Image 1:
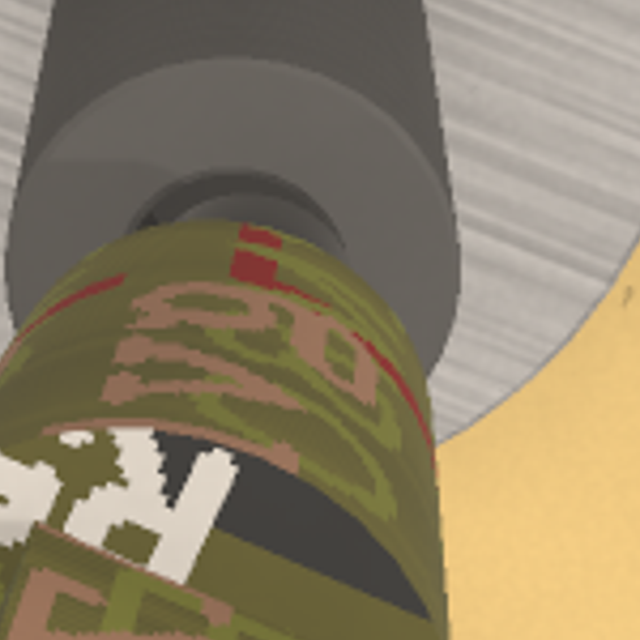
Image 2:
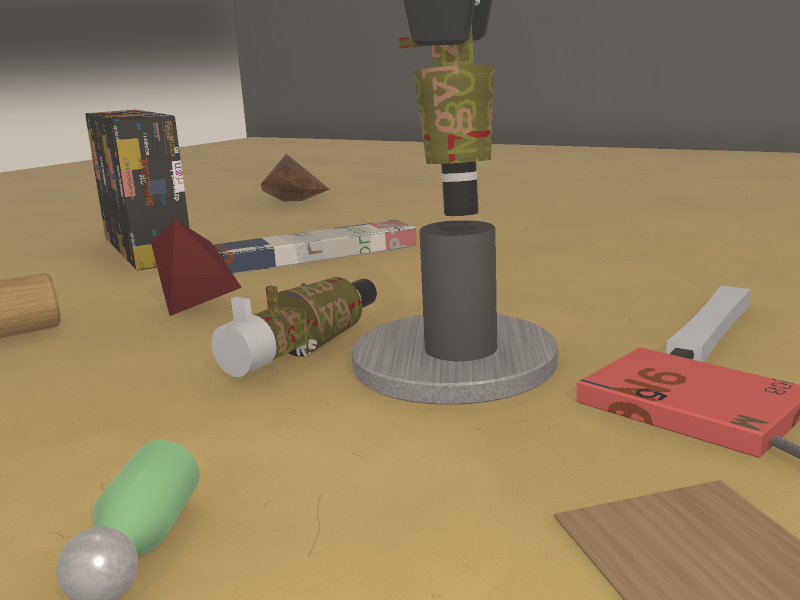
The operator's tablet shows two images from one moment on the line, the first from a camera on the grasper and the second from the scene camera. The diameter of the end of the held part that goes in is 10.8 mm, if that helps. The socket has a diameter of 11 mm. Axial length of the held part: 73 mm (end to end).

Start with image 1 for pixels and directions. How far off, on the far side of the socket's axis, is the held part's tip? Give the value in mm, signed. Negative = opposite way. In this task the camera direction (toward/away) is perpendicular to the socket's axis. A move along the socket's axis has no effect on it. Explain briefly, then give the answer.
Image 1: leading end at (251, 289), socket at (231, 276)
Image 2: leading end at (461, 214), socket at (457, 227)
Let g be the gap along the axis, d the offset away from image 1's camera, and s the offset to the right in image 1
s ≈ 1.0 mm
In image 1 it looks 0.6 mm out along the axis: 0.38 g + 0.92 d - 0.01 s = 0.6
In image 2 it looks 4.1 mm out along the axis: 0.98 g - 0.08 d - 0.19 s = 4.1
Solving: g = 4.3 mm, d = -1.1 mm
Final answer: -1.1

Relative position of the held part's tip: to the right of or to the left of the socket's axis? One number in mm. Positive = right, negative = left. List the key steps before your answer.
Leading end at (251, 289), socket at (231, 276)
Gap along the axis ≈ 4.3 mm
Pushed straight in, it lands at (251, 257)
Its miss has a component of 19.8 px right
Scale that way ≈ 19.27 px/mm
Offset = 19.8 / 19.27 = 1.0 mm
Final answer: 1.0

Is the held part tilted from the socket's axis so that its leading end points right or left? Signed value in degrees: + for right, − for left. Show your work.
Leading end at (251, 289)
30 mm back along its center line: (180, 555)
If it were straight, that would be at (248, 565)
The difference has a component of 67.6 px left
At about 23.77 px/mm, that's 67.6 / 23.77 = 2.8 mm
Its back end leans asin(2.8 / 30) = 5° that way, so its leading end points right
Final answer: 5

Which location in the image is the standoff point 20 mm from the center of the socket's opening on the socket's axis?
(227, 442)

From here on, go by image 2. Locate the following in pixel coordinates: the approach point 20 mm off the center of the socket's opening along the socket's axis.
(455, 163)

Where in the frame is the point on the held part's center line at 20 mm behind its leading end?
(457, 149)

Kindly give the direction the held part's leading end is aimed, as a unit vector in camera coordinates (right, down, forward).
[0.07, 0.98, 0.20]

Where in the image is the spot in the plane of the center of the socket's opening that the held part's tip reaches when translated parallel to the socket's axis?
(461, 227)
